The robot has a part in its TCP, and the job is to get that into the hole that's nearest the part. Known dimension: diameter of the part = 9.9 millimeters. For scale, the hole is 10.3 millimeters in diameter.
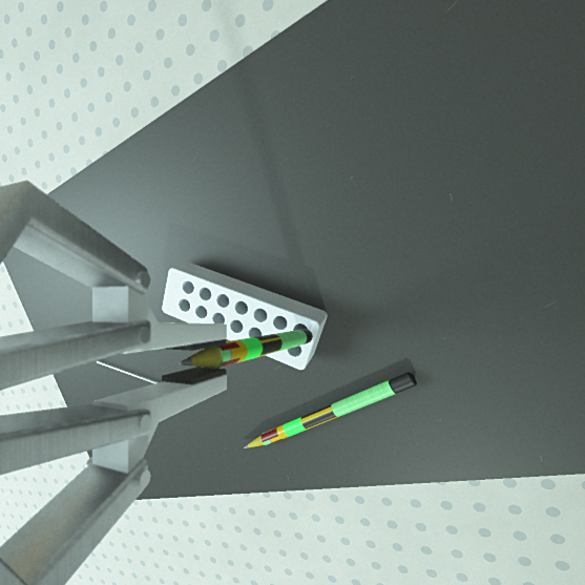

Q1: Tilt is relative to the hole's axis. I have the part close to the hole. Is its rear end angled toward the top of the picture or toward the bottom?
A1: Top

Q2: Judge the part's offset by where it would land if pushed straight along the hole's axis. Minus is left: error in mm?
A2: 4.5 mm

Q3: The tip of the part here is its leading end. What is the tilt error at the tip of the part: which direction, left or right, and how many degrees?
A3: Right, 4°

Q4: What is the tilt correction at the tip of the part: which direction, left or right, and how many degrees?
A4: Left, 4°

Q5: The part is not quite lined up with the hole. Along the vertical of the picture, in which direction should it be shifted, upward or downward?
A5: Upward
